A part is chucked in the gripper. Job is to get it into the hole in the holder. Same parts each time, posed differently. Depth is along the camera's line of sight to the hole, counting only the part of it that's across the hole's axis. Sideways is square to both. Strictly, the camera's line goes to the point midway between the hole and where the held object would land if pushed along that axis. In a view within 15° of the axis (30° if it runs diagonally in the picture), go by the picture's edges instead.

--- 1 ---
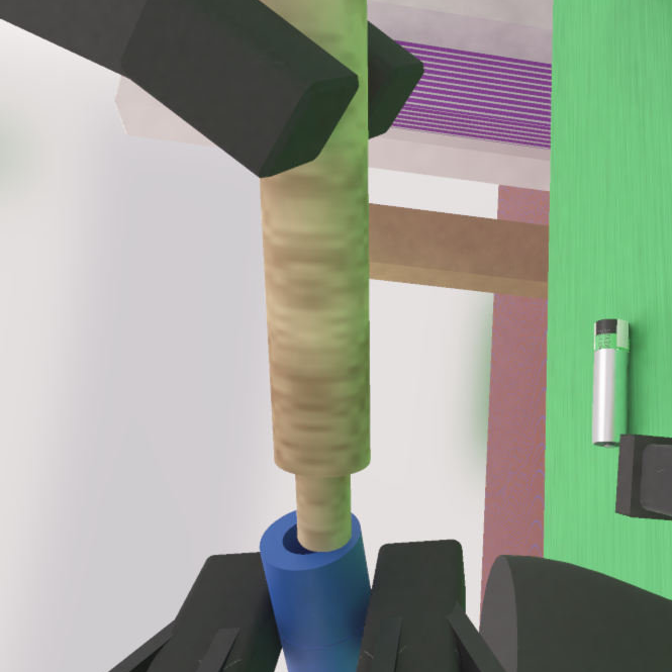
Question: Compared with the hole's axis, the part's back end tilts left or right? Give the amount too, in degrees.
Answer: 7.5° right

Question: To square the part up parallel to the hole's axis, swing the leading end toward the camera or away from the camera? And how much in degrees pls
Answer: 2.3° away

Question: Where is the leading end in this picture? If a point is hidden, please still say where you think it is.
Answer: (324,536)

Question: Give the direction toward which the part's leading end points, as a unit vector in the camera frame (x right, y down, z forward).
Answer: [-0.04, 0.94, 0.35]

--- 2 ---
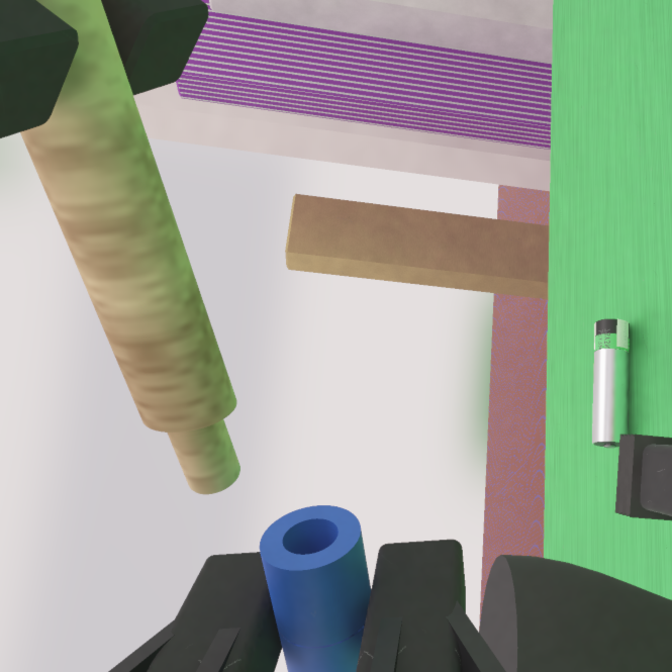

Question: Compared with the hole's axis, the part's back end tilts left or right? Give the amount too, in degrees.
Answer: 4.8° left

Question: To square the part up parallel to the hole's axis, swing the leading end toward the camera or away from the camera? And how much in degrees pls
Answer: 7.1° toward

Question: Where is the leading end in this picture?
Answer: (215,476)

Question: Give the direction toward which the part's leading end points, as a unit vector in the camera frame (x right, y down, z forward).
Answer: [0.11, 0.83, 0.54]

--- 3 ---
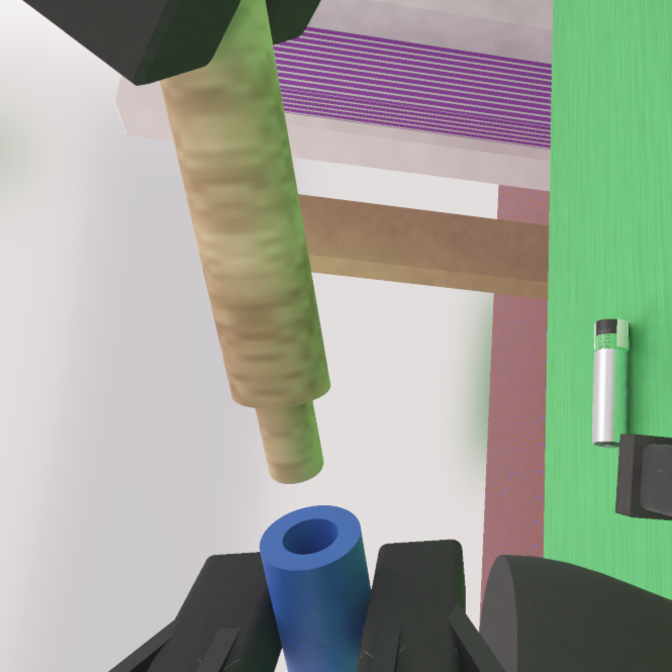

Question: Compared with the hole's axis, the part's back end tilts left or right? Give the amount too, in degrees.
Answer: 0.0°

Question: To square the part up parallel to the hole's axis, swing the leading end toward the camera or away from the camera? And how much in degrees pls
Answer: 0.0°

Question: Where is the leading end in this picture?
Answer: (297,468)

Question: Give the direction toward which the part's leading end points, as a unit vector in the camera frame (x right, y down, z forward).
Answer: [0.08, 0.91, 0.42]

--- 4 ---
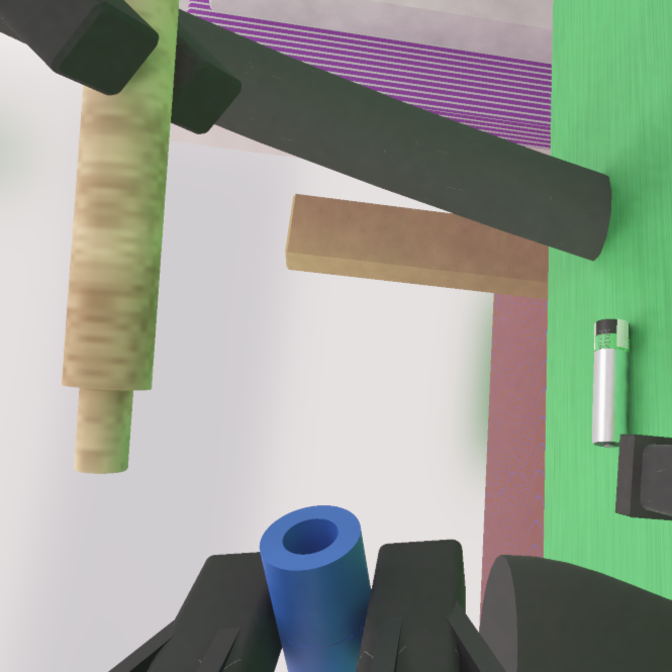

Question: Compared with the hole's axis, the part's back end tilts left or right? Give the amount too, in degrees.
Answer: 17.4° right

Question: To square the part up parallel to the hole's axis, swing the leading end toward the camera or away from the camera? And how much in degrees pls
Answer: 20.7° away

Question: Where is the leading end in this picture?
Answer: (101,469)

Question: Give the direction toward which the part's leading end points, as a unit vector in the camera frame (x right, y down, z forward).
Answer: [-0.07, 1.00, -0.01]
